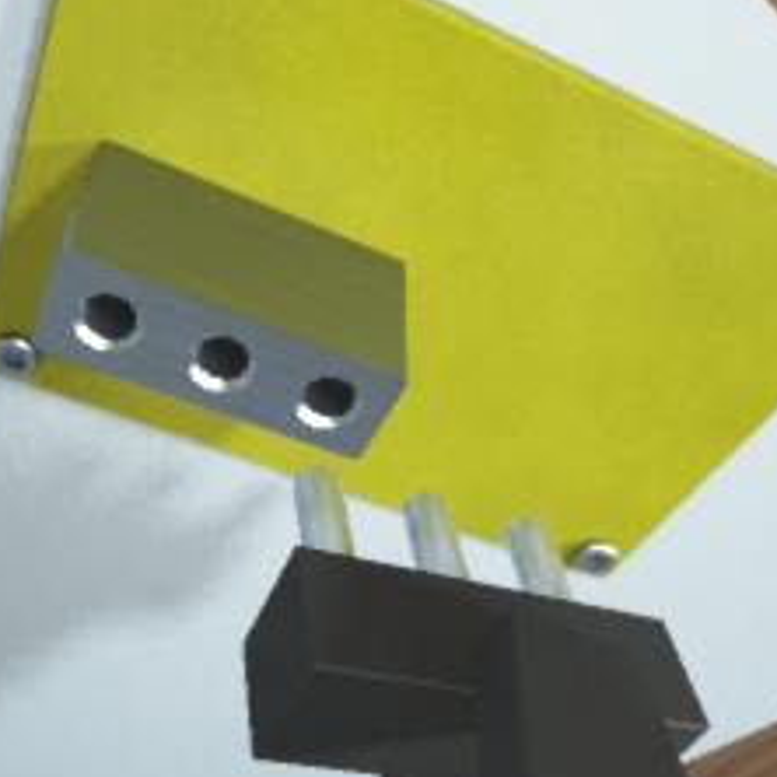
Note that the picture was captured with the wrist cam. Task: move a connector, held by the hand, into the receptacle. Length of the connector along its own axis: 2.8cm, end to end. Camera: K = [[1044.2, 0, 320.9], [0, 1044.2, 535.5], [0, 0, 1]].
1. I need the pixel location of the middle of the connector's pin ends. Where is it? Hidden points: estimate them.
[425, 507]
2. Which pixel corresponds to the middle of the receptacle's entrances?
[221, 363]
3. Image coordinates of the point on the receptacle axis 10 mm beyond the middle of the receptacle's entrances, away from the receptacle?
[209, 429]
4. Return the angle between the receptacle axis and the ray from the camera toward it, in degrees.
39 degrees
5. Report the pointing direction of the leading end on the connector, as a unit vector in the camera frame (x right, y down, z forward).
[-0.11, -0.71, 0.69]
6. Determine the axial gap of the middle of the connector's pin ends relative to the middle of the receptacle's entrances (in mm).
11 mm
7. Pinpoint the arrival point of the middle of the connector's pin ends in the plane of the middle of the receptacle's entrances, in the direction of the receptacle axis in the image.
[423, 437]
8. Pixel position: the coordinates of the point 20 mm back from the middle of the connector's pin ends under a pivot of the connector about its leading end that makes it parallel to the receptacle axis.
[429, 670]
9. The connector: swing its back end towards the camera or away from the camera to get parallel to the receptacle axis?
away
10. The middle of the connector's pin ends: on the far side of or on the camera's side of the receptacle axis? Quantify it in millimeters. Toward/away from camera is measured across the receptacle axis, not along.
far side, 8 mm
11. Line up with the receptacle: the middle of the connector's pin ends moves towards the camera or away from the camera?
towards
